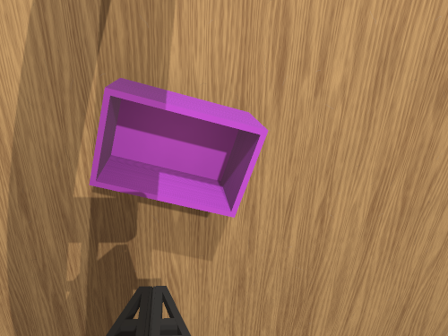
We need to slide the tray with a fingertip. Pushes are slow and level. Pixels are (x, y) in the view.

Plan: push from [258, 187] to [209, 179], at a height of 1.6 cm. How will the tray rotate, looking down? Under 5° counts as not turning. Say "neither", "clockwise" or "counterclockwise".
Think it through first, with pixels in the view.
In the view, it goes mostly left.
The center of mass is at [175, 143].
The push's line passes below the center of mass.
Pushing left, below the center of mass, turns it clockwise.
Answer: clockwise
